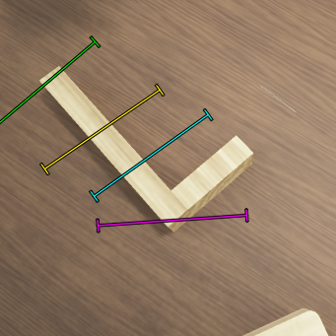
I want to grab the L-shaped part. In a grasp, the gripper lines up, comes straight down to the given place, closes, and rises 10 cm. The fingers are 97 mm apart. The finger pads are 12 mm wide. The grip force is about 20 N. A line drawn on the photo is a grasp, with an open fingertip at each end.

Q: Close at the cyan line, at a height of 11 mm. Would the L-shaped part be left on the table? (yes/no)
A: no
